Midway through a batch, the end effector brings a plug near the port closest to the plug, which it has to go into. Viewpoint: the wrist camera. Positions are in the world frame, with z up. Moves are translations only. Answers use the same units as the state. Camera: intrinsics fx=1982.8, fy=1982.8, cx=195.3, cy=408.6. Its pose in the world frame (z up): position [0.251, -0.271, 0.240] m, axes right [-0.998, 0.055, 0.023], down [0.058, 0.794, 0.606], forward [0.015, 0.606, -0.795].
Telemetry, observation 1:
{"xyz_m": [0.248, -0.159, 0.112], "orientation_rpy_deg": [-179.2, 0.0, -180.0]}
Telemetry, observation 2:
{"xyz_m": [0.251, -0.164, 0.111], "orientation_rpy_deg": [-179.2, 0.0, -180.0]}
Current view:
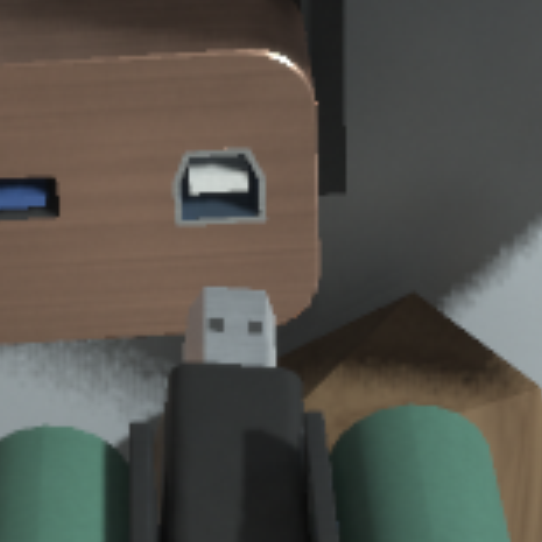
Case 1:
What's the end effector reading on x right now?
0.251 m
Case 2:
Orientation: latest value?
[-179.2, 0.0, -180.0]
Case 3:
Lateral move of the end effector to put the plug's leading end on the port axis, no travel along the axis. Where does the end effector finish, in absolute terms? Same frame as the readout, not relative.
[0.251, -0.158, 0.111]
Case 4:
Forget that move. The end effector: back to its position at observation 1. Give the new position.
[0.248, -0.159, 0.112]
